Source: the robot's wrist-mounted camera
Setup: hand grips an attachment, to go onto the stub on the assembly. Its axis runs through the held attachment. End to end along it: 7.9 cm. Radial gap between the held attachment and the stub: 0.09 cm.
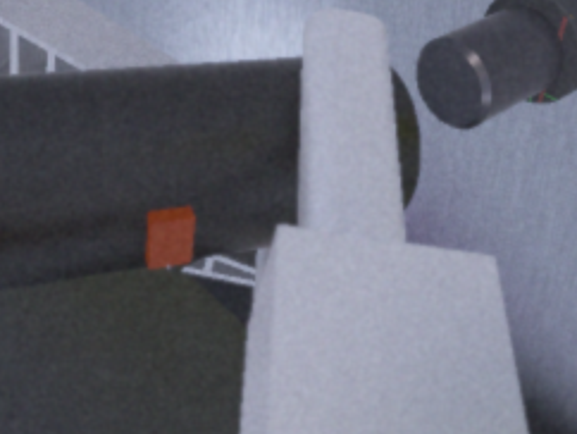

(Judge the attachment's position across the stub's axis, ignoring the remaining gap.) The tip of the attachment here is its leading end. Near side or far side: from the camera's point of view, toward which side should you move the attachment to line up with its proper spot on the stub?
Far side

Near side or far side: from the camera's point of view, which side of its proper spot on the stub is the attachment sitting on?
Near side

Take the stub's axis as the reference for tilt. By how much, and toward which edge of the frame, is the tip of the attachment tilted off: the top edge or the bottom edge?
18° toward the bottom edge

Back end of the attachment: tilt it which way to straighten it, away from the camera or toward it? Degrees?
Toward the camera, 10°

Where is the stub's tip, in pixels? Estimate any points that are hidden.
(447,86)

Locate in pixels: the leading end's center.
(382,138)

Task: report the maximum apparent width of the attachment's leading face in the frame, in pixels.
155

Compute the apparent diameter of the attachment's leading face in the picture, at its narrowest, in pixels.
72

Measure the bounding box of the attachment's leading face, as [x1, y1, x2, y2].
[348, 61, 422, 215]

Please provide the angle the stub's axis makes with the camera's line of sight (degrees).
45

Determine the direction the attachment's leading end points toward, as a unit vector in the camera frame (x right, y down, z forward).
[0.91, -0.09, 0.40]

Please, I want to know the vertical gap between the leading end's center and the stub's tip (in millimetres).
28.8

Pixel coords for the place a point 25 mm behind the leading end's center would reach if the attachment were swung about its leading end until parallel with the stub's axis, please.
(285,187)

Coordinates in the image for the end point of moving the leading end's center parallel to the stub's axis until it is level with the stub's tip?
(474,92)

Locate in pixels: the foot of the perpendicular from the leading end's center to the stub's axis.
(356,130)
